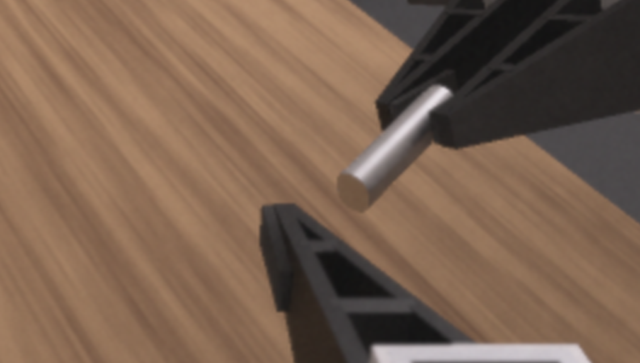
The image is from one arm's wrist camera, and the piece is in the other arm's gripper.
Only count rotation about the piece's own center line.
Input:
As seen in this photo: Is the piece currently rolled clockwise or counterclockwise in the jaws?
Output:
Clockwise

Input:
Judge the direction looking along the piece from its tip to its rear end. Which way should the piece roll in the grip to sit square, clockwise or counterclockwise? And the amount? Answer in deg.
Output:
Counterclockwise, 18°

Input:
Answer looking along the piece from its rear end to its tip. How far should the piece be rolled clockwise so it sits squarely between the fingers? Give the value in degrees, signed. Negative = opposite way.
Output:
18
